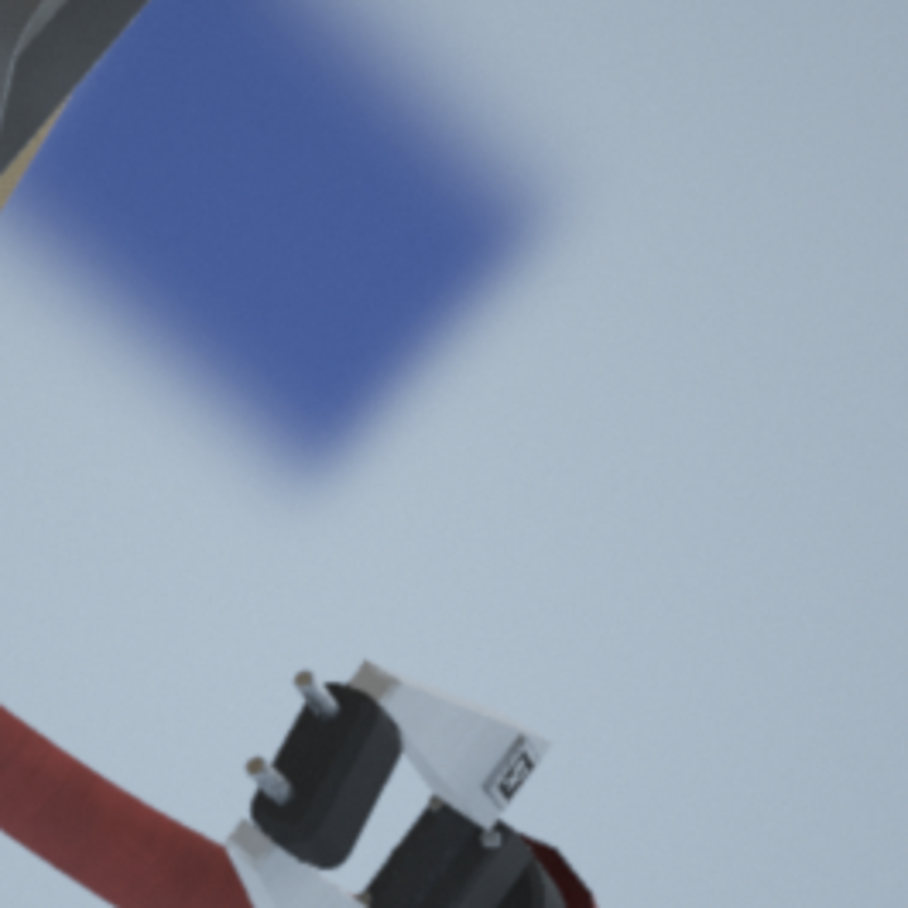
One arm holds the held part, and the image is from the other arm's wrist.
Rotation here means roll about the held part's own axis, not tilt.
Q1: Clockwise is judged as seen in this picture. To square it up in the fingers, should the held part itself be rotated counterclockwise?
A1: No

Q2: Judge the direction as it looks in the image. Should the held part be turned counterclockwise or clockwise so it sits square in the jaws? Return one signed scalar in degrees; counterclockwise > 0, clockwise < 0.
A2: -12

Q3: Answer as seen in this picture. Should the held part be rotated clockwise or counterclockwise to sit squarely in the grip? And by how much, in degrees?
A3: Clockwise, 12 degrees
